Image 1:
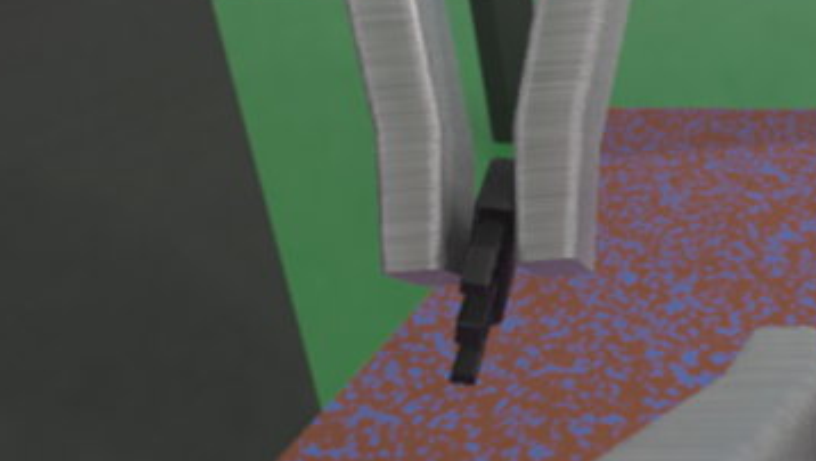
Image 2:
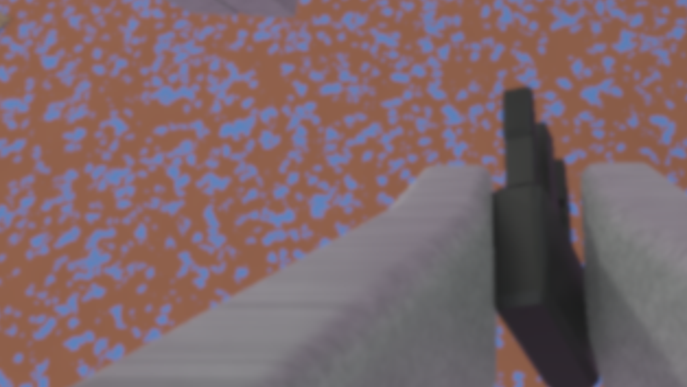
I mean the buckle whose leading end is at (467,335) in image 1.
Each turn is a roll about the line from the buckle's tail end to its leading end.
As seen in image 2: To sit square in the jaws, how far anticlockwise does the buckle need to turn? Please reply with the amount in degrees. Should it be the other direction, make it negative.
-15.7
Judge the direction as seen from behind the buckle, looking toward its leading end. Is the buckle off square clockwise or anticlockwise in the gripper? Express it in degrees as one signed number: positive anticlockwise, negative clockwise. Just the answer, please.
+15.7
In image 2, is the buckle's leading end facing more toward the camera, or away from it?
away
